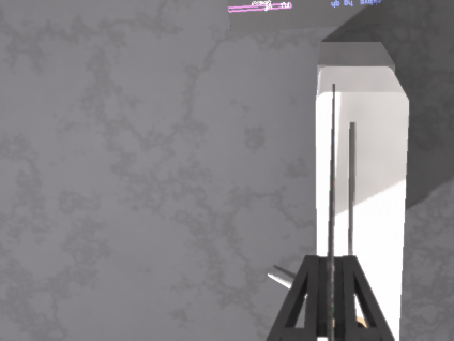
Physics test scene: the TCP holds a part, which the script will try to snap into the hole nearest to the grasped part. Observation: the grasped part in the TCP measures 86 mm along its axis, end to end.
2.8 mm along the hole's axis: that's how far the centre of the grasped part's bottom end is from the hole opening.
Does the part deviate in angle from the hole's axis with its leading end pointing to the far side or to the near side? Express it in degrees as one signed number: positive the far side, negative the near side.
-6

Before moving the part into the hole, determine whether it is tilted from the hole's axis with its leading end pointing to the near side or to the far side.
near side

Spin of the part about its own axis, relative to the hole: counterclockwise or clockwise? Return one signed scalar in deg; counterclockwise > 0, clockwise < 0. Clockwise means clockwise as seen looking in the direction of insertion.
0

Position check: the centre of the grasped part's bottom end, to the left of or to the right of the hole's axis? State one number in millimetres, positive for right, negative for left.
-5.6

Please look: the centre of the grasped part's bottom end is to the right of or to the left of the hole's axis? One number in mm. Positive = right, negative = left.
-5.6

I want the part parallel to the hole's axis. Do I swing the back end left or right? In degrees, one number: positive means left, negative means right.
-1

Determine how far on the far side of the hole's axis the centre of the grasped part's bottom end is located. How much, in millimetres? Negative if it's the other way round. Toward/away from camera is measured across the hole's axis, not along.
-17.0

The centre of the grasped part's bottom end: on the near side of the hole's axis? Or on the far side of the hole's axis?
near side
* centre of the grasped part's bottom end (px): (333,153)
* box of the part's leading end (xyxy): [332, 87, 335, 213]
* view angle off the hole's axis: 28 deg
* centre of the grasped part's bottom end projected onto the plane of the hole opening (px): (333,150)
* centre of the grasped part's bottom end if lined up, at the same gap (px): (351,195)
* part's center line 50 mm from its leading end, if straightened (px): (335,232)
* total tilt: 6 deg
